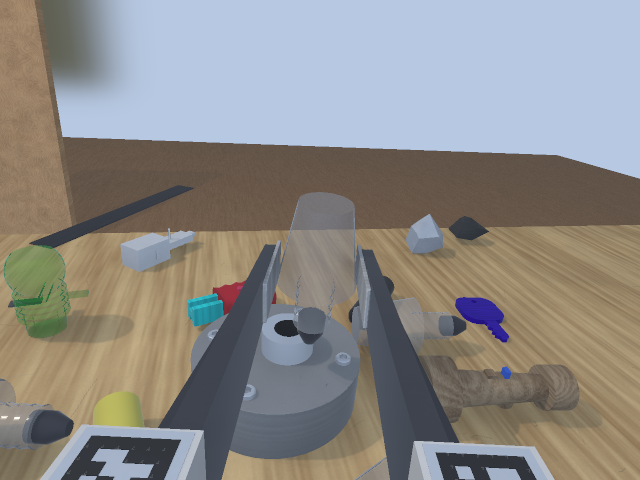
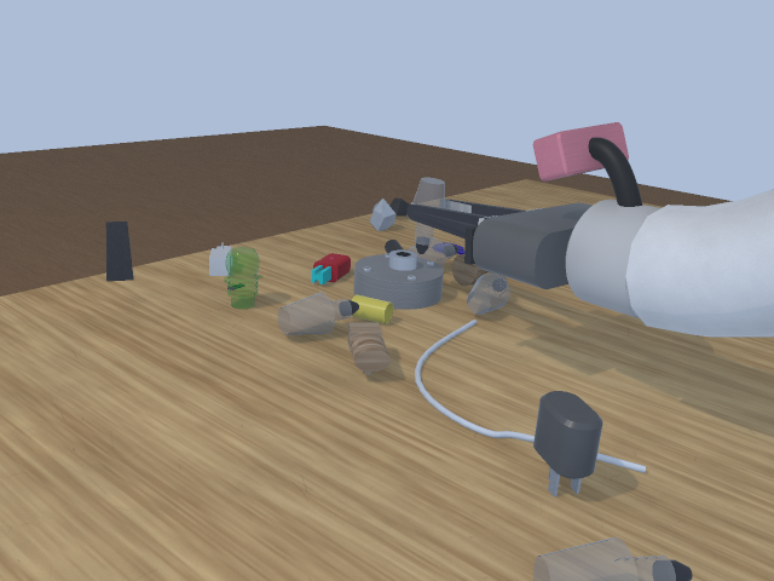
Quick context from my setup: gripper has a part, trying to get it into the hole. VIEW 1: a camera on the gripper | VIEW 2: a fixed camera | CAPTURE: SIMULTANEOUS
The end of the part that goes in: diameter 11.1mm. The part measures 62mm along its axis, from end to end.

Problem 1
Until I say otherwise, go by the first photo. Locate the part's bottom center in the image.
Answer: (309, 340)
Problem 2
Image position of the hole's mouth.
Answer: (288, 328)
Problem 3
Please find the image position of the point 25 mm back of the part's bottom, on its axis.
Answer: (315, 290)
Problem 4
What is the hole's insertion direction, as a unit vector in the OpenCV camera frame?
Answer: [-0.08, 0.92, 0.38]
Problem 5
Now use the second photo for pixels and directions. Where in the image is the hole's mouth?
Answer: (403, 254)
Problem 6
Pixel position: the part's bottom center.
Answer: (421, 253)
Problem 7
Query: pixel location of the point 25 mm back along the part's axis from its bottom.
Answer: (425, 224)
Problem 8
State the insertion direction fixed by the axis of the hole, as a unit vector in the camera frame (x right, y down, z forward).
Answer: [-0.06, 0.94, 0.34]
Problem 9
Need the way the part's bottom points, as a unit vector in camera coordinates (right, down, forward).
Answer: [-0.14, 0.91, 0.38]
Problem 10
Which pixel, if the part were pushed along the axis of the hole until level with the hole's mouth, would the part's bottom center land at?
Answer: (420, 256)
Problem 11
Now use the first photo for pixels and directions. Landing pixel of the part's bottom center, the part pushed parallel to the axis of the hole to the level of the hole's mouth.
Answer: (308, 345)
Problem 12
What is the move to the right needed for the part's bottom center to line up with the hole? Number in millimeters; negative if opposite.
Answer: -9
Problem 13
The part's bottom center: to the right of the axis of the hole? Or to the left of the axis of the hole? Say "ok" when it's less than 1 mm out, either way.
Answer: right
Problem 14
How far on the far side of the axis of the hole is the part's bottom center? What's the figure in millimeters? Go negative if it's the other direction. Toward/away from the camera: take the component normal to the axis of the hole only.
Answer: -12
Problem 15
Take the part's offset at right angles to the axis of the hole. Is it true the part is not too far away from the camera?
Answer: Yes
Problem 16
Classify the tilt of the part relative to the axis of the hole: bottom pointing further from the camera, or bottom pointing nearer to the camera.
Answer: further
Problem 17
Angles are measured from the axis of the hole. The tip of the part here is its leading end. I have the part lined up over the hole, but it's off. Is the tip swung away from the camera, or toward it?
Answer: Away from the camera.
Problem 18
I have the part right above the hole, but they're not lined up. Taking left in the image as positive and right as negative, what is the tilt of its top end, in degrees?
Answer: -2°
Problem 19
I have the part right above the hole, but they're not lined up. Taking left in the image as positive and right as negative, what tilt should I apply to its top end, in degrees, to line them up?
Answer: 2°
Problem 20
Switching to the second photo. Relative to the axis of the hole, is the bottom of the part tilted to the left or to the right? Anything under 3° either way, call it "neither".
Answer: left
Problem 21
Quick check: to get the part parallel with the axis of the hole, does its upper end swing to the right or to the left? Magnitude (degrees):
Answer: 5° left
